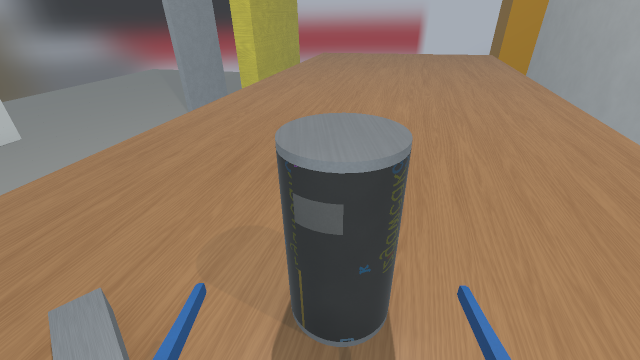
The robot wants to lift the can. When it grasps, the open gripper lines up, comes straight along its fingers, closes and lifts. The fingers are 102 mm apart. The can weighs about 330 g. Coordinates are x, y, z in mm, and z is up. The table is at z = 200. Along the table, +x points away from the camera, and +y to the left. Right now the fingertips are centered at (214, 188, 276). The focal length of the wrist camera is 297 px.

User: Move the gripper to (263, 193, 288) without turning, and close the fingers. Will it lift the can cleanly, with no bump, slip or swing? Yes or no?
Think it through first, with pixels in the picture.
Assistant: Open fingertips: (223, 197) and (416, 197)
Their height above the table: 88 mm
Way in: clear.
The fingers overlap it by 27 mm from their tips.
Width at the pads: 63 mm
Once gripped, the pads press on it about 10° from head-on.
Weight: about 330 g
Center of mass: (340, 230)
The pads can hold that.
Answer: Yes

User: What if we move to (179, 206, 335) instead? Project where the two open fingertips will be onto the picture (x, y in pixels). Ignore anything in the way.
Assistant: (12, 227) and (500, 229)

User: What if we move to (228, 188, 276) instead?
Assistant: (216, 261) and (445, 263)
